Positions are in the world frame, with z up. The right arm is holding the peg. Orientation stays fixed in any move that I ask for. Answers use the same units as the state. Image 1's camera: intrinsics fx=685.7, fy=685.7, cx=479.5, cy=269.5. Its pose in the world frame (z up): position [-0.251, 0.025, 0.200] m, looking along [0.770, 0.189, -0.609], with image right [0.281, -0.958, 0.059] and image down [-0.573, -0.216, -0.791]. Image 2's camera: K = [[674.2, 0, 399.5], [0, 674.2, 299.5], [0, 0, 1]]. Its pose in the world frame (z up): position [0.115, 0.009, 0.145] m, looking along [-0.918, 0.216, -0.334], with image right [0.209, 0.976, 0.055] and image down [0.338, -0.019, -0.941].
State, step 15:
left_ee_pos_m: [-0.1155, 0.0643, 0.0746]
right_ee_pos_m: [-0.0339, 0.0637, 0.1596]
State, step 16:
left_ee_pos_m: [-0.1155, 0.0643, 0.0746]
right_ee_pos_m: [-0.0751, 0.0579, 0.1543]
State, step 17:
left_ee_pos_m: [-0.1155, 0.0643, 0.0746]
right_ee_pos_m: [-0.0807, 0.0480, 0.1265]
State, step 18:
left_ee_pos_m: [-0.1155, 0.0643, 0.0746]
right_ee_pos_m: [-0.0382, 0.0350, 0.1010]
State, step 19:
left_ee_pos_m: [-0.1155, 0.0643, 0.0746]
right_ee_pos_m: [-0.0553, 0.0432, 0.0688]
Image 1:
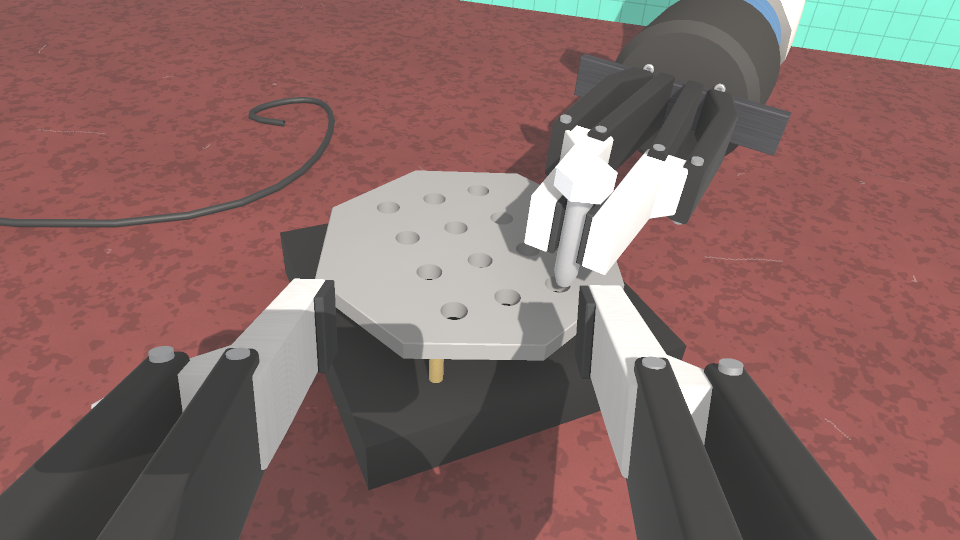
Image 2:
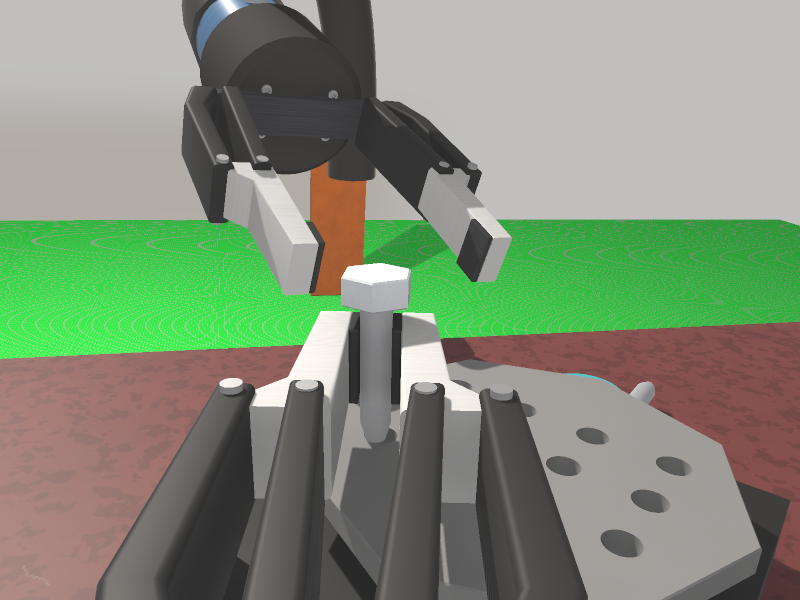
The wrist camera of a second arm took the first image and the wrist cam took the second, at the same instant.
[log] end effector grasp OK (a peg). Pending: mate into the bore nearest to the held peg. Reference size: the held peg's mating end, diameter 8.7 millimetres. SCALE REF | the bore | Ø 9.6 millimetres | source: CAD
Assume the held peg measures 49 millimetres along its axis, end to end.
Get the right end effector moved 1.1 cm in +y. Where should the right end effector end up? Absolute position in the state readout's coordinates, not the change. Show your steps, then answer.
Now at [-0.0553, 0.0432, 0.0688]
Move by [0.0000, 0.0110, 0.0000]
x: -0.0553 + 0.0000 = -0.0553
y: 0.0432 + 0.0110 = 0.0542
z: 0.0688 + 0.0000 = 0.0688
Answer: [-0.0553, 0.0542, 0.0688]
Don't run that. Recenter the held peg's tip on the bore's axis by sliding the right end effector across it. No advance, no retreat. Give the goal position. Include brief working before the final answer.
Now at [-0.0553, 0.0432, 0.0688]
Move by [-0.0016, 0.0019, 0.0000]
x: -0.0553 - 0.0016 = -0.0569
y: 0.0432 + 0.0019 = 0.0451
z: 0.0688 + 0.0000 = 0.0688
Answer: [-0.0569, 0.0451, 0.0688]
